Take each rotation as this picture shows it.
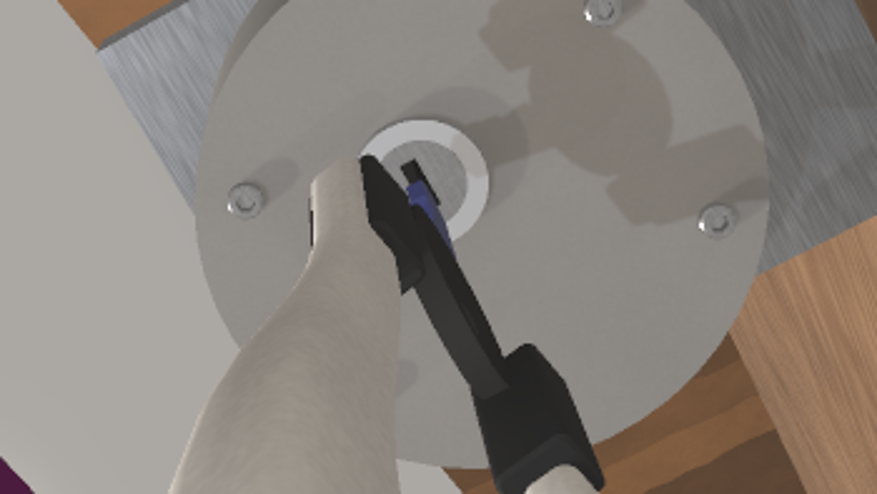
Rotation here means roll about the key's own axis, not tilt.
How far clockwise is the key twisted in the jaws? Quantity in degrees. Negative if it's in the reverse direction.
10
